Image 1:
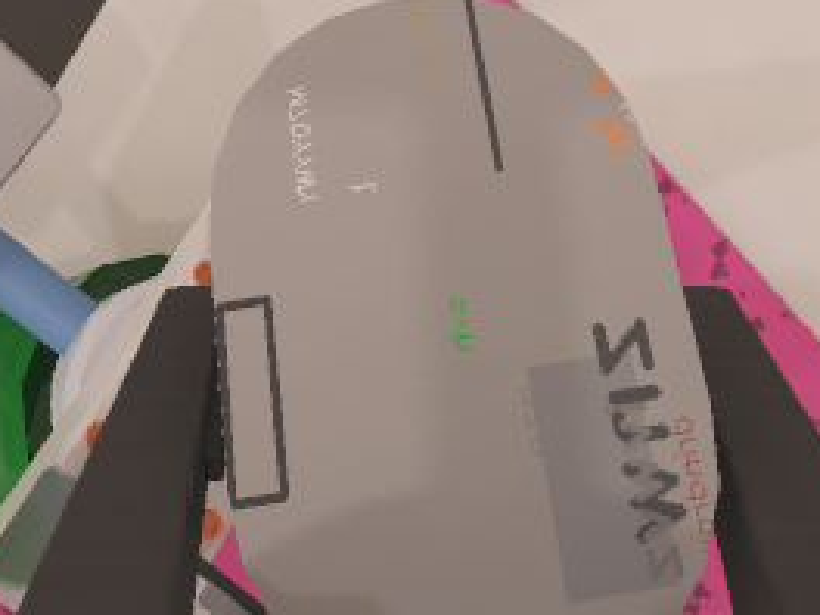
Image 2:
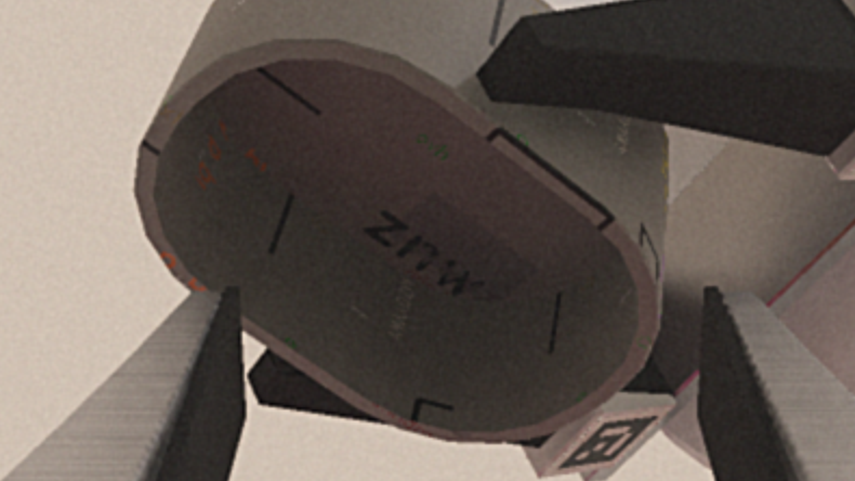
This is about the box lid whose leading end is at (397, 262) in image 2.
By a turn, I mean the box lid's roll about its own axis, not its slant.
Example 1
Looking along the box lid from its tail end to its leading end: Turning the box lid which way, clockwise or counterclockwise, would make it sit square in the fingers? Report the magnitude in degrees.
Clockwise, 8°
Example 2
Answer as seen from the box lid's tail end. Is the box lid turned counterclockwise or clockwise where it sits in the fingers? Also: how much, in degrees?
Counterclockwise, 8°
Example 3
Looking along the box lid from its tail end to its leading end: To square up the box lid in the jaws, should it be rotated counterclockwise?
No
